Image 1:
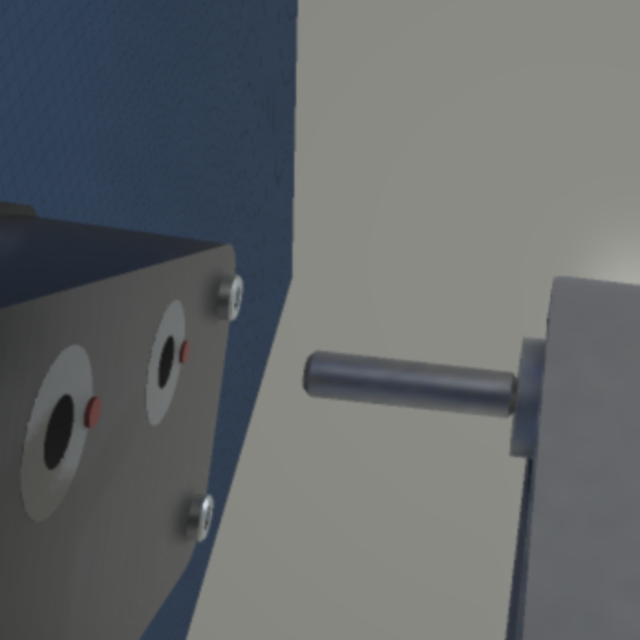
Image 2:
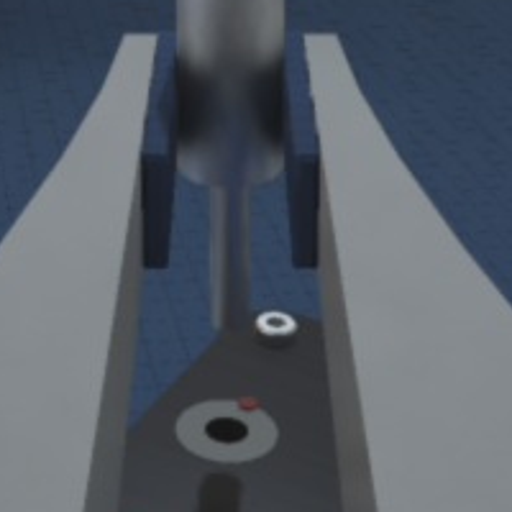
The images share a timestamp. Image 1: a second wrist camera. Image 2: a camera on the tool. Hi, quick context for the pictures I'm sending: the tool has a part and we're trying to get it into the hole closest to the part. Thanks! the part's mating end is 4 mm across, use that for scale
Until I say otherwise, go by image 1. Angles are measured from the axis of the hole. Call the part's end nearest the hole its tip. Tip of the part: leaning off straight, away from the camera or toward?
Away
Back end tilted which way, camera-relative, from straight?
Toward the camera.
